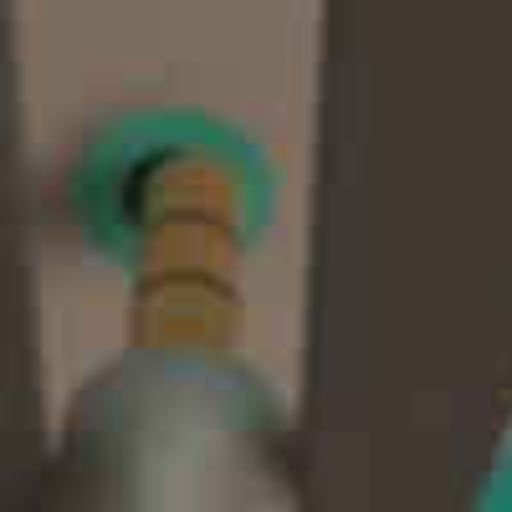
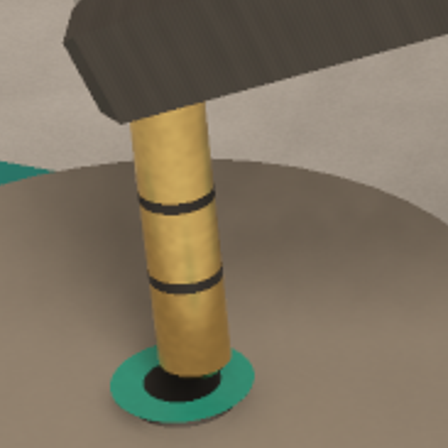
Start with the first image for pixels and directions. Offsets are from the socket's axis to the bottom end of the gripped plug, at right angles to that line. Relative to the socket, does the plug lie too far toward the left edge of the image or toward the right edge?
It lies too far toward the right edge.
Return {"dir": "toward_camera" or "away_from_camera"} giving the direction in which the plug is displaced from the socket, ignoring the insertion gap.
{"dir": "toward_camera"}
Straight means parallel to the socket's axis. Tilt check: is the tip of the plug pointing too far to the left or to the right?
right
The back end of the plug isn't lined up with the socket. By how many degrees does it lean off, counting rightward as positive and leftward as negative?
-2°
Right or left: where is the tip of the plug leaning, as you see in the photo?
right
